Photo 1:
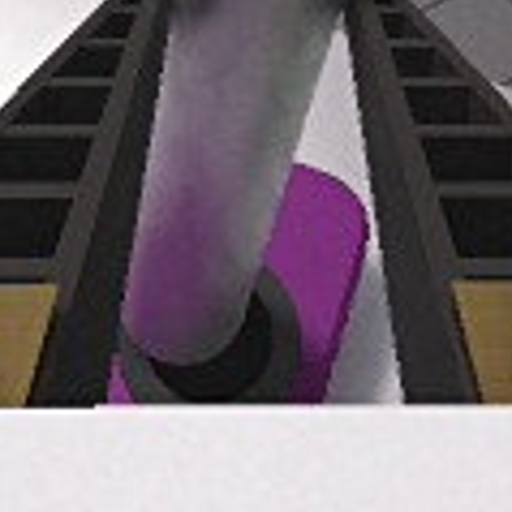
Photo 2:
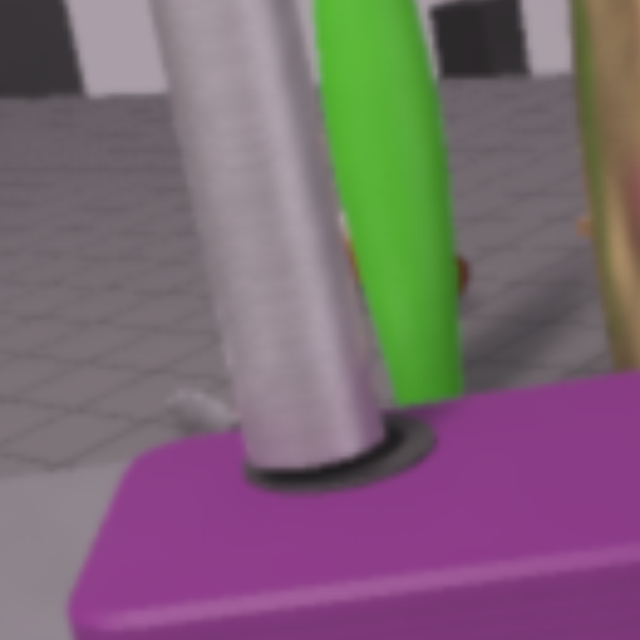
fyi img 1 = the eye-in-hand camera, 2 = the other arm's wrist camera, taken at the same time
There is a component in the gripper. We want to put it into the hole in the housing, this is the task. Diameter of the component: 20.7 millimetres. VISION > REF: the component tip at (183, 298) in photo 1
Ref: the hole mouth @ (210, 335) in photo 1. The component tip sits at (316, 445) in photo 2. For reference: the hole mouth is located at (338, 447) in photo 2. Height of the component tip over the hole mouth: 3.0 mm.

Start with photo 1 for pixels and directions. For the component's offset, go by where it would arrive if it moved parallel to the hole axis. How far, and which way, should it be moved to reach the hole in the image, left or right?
4.9 mm right
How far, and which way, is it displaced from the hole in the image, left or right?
4.9 mm left
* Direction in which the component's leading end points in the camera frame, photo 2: [0.21, 0.95, 0.23]
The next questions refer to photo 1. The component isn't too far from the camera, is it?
Yes, it is.
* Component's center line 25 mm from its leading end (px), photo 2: (282, 284)
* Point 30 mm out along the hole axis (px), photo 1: (219, 242)
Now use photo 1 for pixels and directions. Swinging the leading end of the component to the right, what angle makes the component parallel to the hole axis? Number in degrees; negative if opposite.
5
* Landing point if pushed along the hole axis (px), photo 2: (319, 464)
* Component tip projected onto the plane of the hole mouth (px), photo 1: (182, 307)
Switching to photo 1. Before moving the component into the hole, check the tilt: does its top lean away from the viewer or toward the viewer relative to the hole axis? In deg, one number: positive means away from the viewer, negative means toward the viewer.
0
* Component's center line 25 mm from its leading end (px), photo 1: (202, 220)
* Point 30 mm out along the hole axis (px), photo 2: (303, 261)
